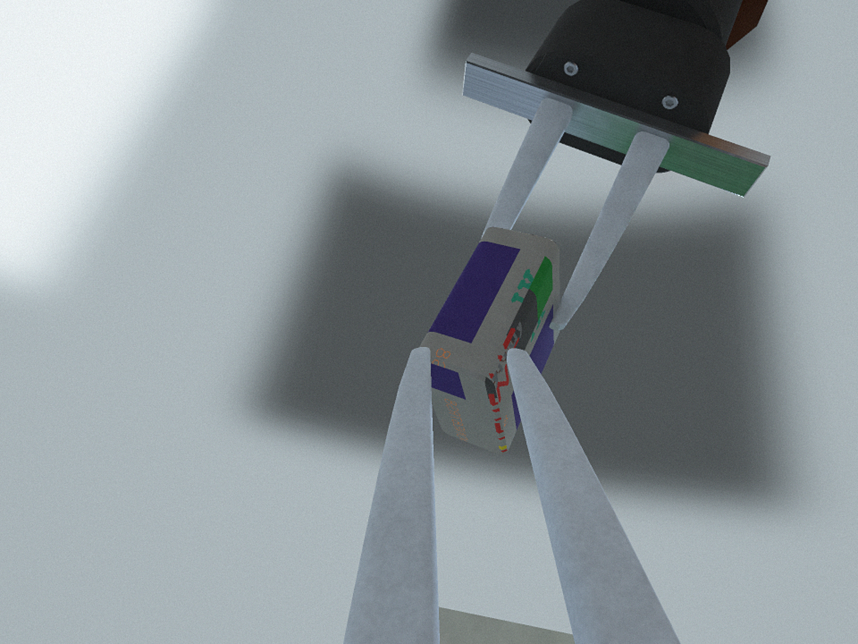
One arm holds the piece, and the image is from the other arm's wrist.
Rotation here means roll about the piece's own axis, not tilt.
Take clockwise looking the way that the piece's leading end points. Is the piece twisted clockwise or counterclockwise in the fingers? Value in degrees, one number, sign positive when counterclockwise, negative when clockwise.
-14
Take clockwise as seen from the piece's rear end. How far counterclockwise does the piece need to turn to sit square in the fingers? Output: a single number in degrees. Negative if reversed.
14
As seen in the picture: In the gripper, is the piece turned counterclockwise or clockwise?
counterclockwise
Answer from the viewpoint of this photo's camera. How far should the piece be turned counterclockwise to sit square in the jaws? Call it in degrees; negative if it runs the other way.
-14
